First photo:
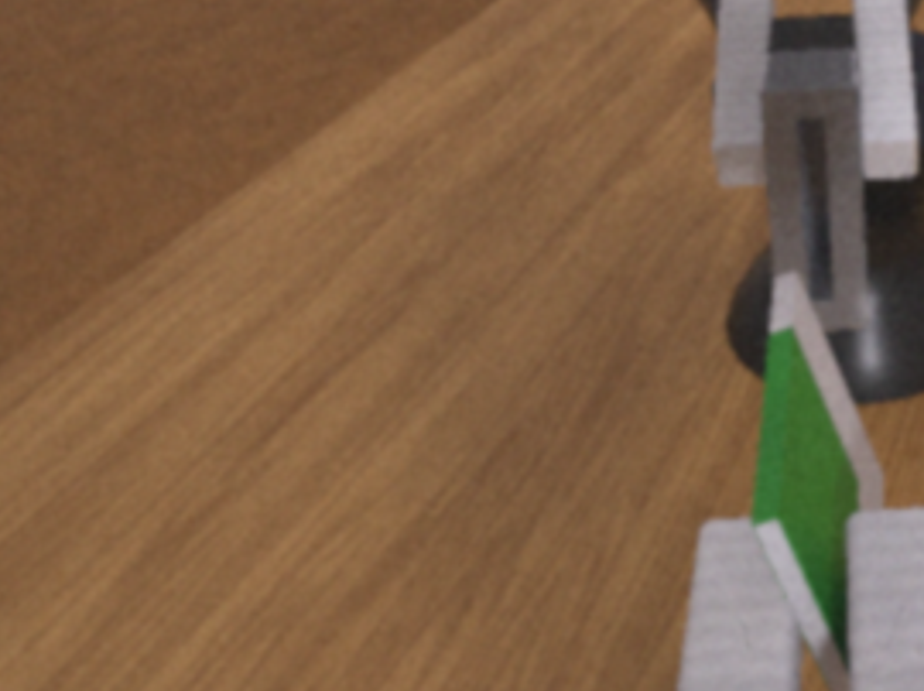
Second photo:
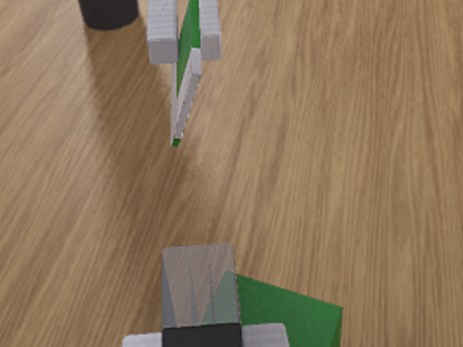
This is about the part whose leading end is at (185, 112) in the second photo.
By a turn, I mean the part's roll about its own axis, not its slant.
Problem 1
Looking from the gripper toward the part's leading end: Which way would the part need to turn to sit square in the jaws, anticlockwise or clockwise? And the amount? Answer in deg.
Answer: 17 deg clockwise
